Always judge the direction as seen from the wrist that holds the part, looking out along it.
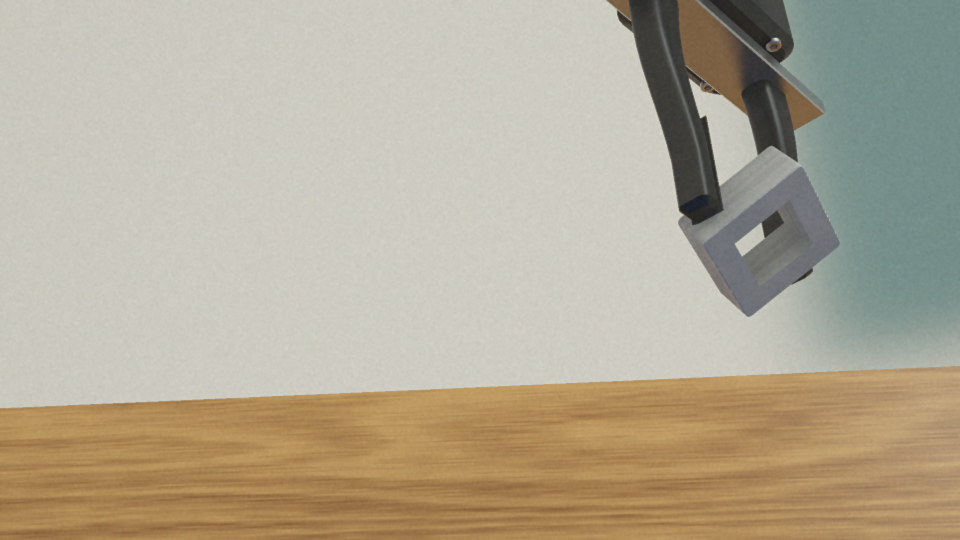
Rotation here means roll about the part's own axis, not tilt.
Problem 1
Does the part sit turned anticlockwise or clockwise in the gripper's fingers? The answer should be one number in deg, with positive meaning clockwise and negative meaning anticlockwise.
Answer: -18

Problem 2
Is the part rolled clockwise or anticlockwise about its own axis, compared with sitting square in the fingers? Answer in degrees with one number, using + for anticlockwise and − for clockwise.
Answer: 18
